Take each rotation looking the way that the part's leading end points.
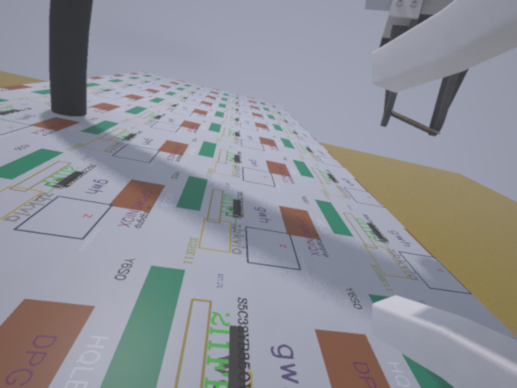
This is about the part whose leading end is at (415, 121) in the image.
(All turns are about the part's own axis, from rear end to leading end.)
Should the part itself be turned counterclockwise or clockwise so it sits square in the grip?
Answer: clockwise

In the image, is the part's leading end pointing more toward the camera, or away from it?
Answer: toward
